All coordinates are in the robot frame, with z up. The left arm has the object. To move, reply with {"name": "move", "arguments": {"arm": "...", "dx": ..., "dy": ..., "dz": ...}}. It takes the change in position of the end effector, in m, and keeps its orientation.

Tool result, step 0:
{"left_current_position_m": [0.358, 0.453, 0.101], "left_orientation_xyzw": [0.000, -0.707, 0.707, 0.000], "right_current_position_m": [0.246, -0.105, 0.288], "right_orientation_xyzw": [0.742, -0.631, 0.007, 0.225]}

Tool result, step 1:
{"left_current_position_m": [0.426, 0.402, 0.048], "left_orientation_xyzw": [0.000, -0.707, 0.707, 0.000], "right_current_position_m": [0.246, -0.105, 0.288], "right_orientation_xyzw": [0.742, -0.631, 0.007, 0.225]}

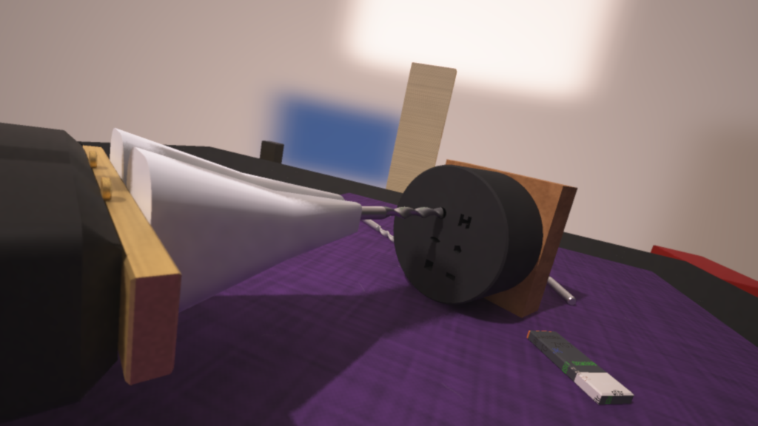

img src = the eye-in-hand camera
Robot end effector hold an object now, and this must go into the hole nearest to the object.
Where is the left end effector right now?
[0.426, 0.402, 0.048]
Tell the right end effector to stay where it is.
{"name": "move", "arguments": {"arm": "right", "dx": 0.000, "dy": 0.000, "dz": 0.000}}
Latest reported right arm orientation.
[0.742, -0.631, 0.007, 0.225]
